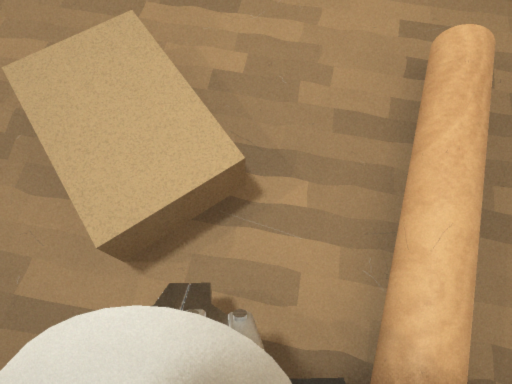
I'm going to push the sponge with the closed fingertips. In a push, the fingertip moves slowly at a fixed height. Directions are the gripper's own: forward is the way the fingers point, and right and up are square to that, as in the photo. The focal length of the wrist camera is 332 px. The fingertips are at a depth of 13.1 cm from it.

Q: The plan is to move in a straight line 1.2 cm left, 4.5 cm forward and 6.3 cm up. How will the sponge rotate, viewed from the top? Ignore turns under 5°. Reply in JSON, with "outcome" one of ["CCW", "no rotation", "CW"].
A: {"outcome": "CCW"}
